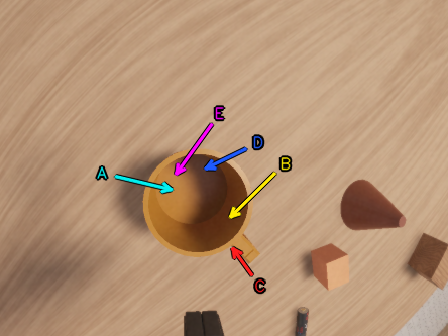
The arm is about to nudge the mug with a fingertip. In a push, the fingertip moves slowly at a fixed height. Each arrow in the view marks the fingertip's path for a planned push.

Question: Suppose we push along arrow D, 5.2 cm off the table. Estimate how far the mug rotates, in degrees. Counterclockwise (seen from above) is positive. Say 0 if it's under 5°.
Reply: 23
